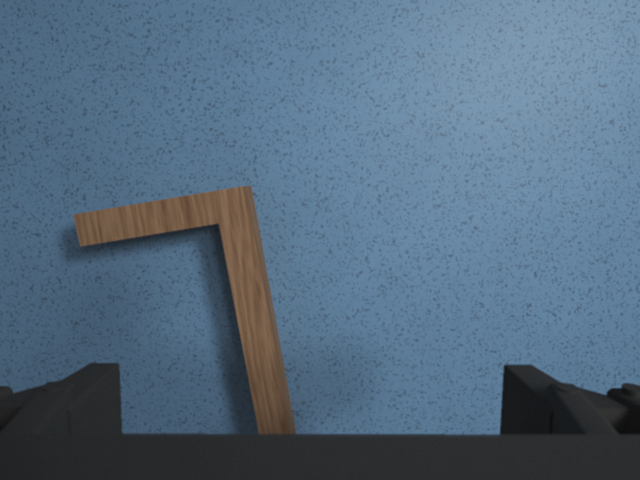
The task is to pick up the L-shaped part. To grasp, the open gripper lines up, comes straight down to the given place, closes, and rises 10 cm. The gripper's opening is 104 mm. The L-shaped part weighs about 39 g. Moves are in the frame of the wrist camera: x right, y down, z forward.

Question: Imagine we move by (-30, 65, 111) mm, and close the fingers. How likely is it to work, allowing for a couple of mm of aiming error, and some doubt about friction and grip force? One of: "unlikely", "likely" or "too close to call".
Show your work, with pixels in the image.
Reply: Open fingertips: (155, 453) and (357, 453)
Their height above the table: 10 mm
Way in: clear.
The fingers overlap it by 12 mm from their tips.
Width at the pads: 14 mm
Once gripped, the pads press on it head-on.
Weight: about 39 g
Center of mass: (224, 288), 85 mm horizontally from the middle of where it's gripped
The pads can hold that.
Answer: likely
